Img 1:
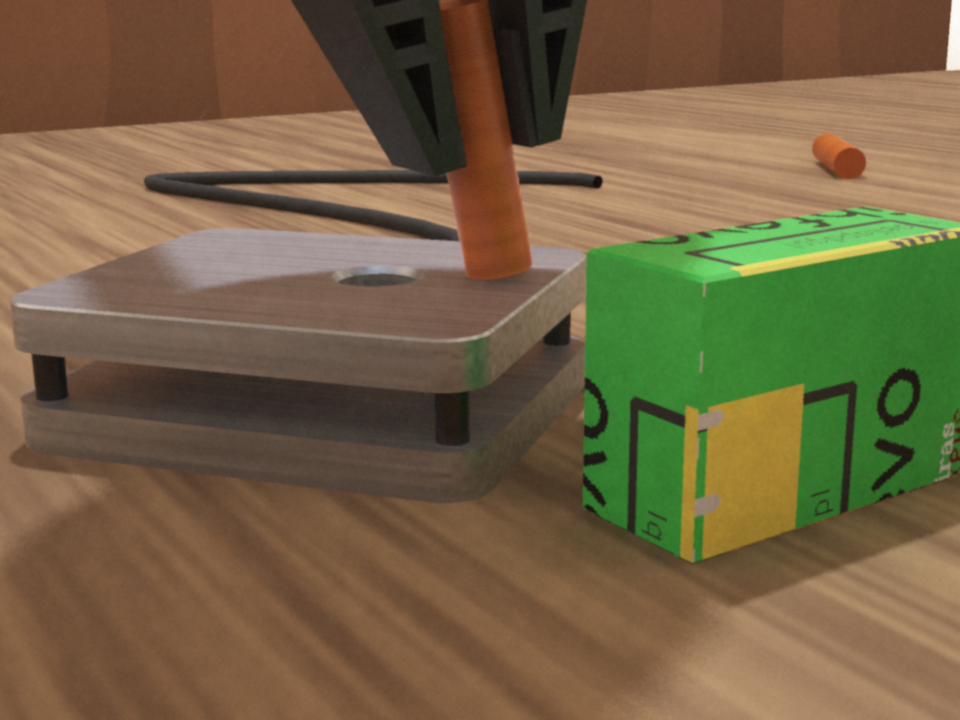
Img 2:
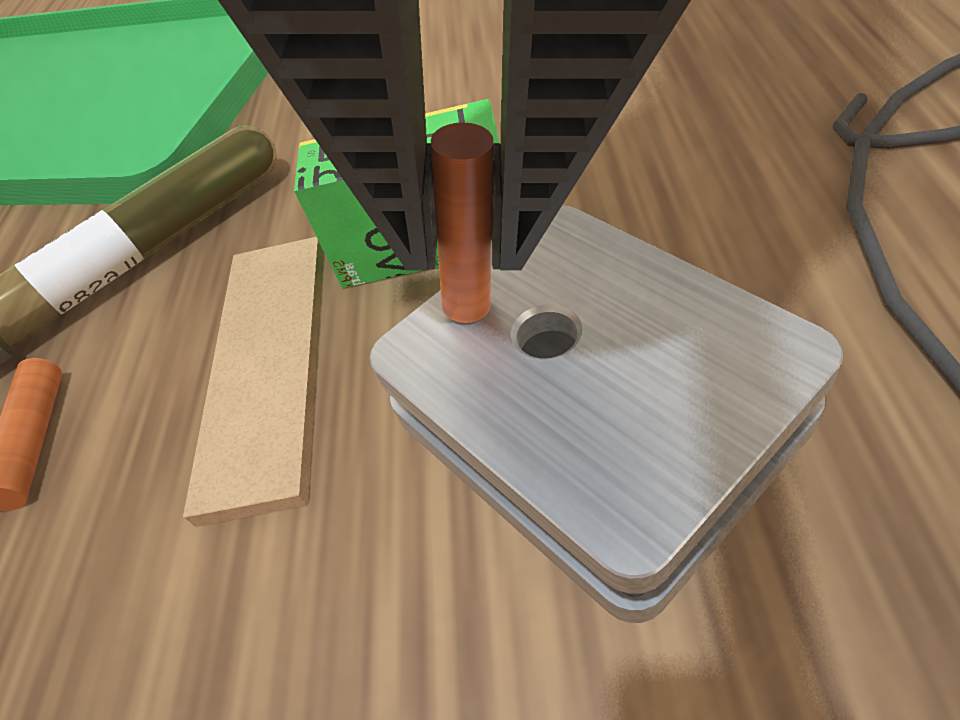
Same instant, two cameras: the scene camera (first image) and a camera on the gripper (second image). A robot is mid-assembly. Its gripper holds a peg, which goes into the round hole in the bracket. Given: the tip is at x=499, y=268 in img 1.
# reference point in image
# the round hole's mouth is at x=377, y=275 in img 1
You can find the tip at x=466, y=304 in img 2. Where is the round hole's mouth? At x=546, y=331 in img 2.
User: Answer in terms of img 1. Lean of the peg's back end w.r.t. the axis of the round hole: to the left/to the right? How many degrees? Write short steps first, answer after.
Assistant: Tip at x=499, y=268
30 mm back along its center line: x=466, y=87
If it were straight, that would be at x=498, y=82
The difference has a component of 32.6 px to the left
At about 6.34 px/mm, that's 32.6 / 6.34 = 5.1 mm
Its back end leans asin(5.1 / 30) = 10° that way, so its tip points to the right
Final answer: 10° left
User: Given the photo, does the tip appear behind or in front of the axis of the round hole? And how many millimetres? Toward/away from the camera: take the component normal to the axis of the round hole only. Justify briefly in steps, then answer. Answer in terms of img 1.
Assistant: Img 1: tip at x=499, y=268, round hole at x=377, y=275
Img 2: tip at x=466, y=304, round hole at x=546, y=331
Let g be the gap along the axis, d the offset away from img 1's camera, and s the offset to the right in img 1
s ≈ 20.1 mm
In img 1 it looks 0.7 mm out along the axis: 0.98 g + 0.22 d - 0.01 s = 0.7
In img 2 it looks 9.0 mm out along the axis: 0.66 g - 0.66 d + 0.37 s = 9.0
Solving: g = 1.2 mm, d = -1.2 mm
Final answer: 1.2 mm in front
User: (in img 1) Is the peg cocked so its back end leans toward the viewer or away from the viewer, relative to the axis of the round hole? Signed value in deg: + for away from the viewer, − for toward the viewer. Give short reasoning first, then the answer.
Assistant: If it were straight, the peg would be seen about 78° from end-on
It's seen about 74° from end-on
Its back end leans 78 - 74 = 4° toward the viewer, so its tip points away from the viewer
Final answer: -4
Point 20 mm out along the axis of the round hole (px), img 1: x=373, y=154
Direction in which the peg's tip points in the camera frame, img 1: [0.18, 0.92, 0.34]
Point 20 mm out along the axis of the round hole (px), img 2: x=535, y=264
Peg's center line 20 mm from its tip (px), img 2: x=464, y=237
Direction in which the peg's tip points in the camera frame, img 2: [0.00, 0.61, 0.79]
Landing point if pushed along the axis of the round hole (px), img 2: x=467, y=307
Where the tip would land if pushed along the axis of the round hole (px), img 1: x=499, y=275
